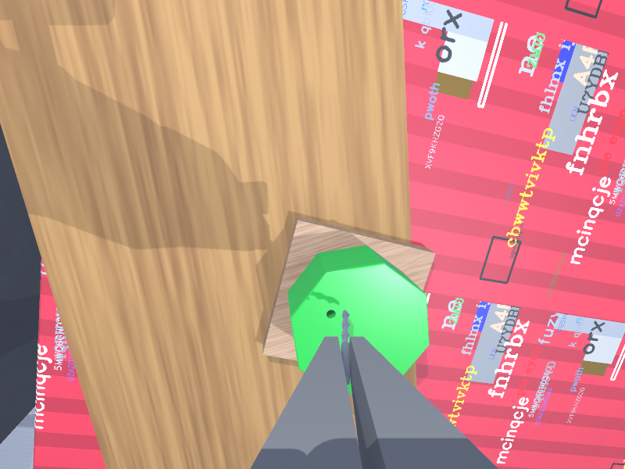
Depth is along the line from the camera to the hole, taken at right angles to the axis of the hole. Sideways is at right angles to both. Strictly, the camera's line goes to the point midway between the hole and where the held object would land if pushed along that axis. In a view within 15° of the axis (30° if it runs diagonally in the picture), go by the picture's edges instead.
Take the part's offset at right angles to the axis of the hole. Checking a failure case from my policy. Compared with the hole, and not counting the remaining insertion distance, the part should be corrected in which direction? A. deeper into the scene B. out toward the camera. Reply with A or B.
A
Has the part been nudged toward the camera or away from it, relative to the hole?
Toward it
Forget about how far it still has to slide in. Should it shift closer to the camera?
No
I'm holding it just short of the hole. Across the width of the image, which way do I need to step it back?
To the left.
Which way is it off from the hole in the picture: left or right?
Right
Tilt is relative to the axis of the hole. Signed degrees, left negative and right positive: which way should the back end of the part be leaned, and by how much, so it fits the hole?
+11.9°
